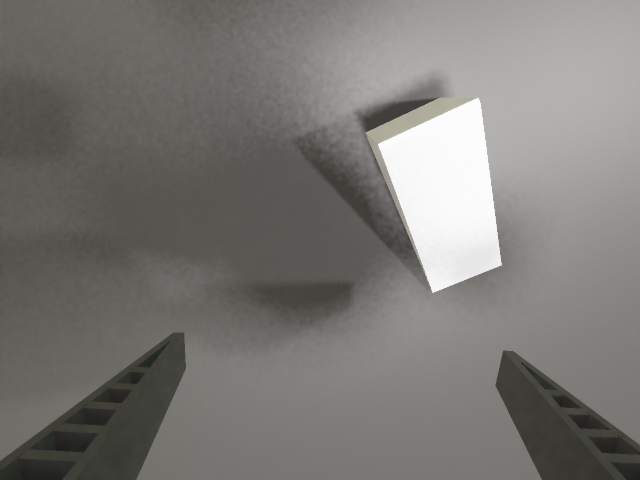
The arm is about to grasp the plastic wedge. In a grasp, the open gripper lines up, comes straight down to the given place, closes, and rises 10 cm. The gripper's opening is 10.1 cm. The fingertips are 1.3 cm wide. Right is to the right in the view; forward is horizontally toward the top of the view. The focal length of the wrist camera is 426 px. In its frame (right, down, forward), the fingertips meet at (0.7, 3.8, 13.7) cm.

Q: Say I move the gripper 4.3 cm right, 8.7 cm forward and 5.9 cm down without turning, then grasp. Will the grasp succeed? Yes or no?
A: No

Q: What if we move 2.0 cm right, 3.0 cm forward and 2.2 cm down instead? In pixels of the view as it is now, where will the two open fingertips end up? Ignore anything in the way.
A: (253, 241) and (544, 257)

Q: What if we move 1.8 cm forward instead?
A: (179, 300) and (506, 318)

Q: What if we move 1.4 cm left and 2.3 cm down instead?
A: (168, 315) and (439, 331)

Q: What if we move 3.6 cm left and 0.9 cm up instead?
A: (57, 366) and (392, 385)

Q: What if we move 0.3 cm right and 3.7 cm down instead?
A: (221, 299) and (471, 313)

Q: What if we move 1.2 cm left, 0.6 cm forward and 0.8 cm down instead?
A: (153, 320) and (455, 337)
